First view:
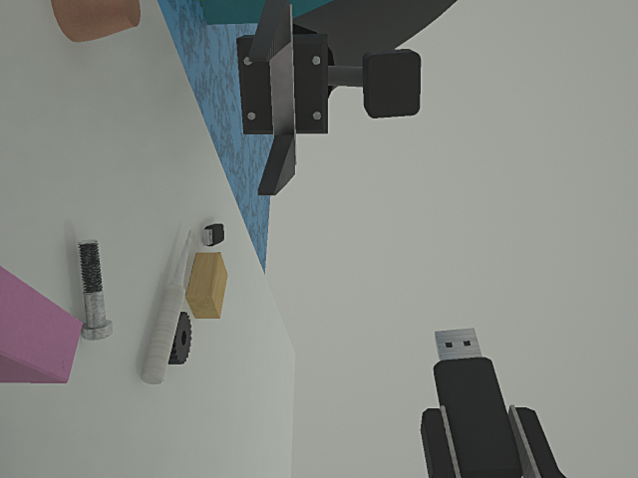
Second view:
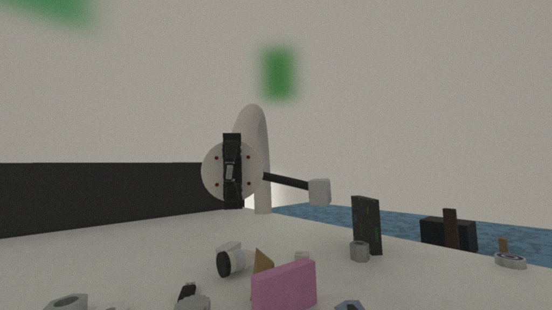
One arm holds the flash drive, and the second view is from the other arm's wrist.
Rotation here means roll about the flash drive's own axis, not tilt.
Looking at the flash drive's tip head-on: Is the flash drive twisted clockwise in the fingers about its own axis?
yes
